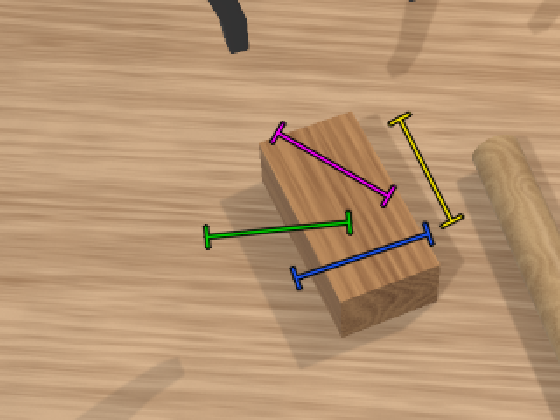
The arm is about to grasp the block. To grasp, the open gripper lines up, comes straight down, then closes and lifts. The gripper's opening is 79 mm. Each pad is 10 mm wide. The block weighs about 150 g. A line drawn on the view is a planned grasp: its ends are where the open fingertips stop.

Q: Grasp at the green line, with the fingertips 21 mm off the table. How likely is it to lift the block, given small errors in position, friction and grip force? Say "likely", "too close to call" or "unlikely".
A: unlikely
